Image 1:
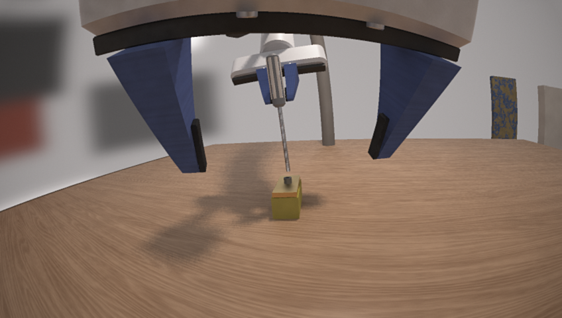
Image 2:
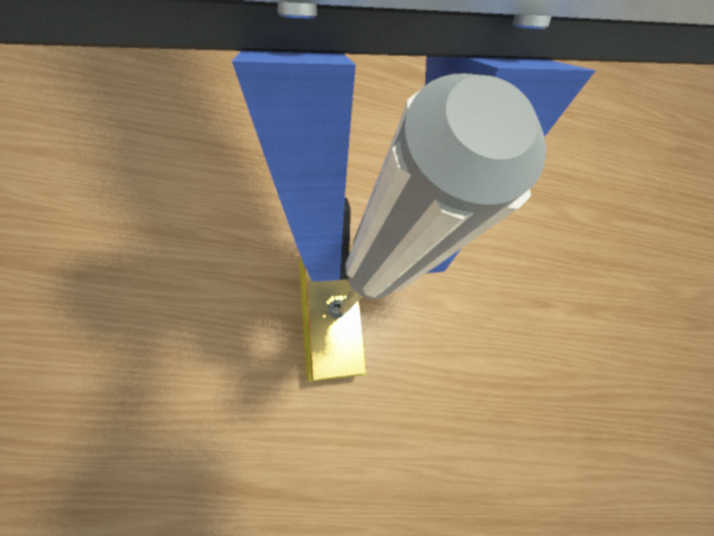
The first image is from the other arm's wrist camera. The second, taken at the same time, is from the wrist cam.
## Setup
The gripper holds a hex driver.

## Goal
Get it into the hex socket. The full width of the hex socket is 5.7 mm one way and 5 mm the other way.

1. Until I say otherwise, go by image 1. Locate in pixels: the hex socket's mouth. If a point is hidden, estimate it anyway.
(287, 177)
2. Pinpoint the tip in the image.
(288, 171)
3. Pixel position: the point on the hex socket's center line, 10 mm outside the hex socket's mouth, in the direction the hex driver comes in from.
(287, 169)
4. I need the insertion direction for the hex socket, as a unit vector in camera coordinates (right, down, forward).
[0.08, 0.98, 0.19]
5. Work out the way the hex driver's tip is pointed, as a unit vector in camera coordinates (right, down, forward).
[0.14, 0.97, 0.18]
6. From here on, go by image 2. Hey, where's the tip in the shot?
(343, 309)
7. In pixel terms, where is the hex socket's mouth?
(337, 308)
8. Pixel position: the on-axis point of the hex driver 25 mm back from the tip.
(349, 301)
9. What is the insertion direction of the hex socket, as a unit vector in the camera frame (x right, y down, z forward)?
[-0.20, 0.24, 0.95]
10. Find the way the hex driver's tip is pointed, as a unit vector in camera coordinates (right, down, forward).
[-0.14, 0.25, 0.96]
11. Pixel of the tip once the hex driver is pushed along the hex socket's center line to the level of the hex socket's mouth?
(341, 311)
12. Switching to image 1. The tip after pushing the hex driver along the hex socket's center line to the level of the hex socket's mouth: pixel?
(288, 177)
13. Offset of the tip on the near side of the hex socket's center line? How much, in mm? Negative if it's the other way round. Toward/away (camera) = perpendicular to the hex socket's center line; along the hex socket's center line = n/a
2
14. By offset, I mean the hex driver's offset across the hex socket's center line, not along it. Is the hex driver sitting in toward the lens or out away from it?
in
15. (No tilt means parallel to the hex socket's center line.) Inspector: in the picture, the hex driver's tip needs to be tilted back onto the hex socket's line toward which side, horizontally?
Left
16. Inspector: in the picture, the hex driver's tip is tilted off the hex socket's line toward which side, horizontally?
Right
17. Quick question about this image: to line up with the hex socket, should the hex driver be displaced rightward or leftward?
It should be displaced leftward.
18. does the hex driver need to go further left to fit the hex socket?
yes
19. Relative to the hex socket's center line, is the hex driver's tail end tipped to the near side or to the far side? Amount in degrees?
1° to the far side
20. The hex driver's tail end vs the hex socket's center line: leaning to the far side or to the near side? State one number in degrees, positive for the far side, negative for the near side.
1
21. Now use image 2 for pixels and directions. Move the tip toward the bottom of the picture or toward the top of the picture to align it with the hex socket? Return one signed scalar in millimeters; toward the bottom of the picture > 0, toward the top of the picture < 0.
-1
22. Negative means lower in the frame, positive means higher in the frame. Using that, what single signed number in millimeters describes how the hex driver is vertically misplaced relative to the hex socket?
-1 mm
